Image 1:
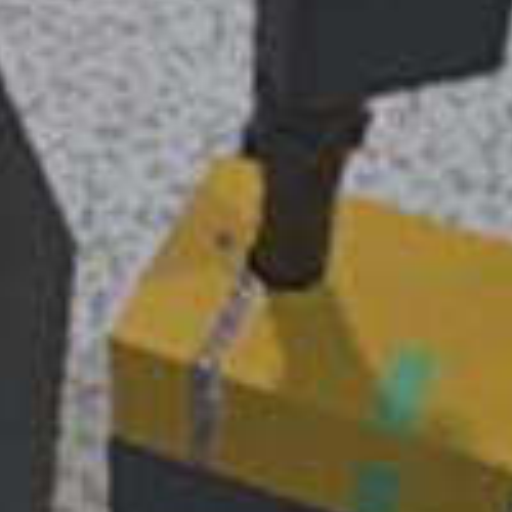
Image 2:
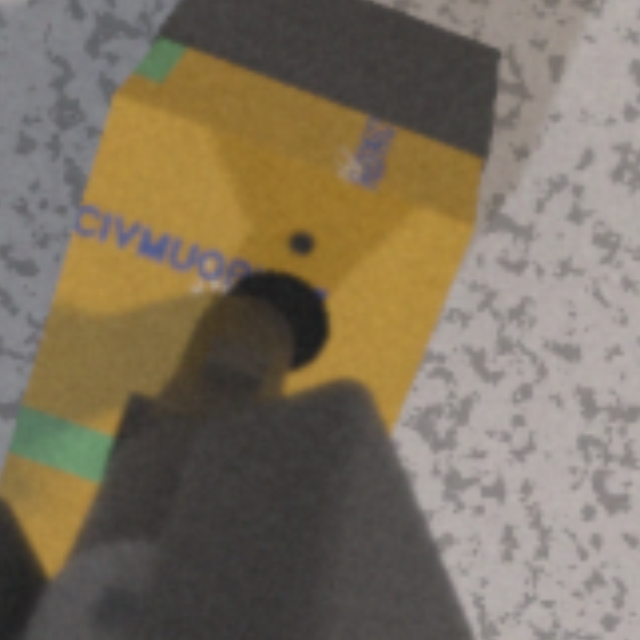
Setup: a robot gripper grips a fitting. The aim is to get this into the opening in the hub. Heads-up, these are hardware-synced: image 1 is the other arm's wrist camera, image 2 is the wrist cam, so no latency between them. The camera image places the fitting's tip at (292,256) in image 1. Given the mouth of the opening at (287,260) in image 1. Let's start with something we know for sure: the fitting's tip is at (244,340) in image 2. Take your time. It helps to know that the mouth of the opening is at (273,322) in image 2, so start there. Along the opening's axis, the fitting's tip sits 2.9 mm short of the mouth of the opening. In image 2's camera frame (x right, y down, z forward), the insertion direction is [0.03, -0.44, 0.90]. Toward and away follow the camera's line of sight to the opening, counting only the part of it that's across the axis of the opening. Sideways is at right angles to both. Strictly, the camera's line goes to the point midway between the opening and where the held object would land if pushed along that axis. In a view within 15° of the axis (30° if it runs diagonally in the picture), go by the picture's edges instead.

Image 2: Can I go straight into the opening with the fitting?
Not yet. Move the fitting 2 mm right and 1 mm to the near side. Then guide it straight in.
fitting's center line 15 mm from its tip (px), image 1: (303,156)
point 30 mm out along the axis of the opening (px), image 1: (305,54)
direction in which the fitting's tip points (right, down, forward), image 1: [-0.01, 0.76, 0.65]
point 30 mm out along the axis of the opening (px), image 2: (211,493)
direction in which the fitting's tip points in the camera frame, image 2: [0.01, -0.44, 0.90]
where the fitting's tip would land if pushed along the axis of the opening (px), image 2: (249,326)
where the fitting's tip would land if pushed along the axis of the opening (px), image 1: (291,274)
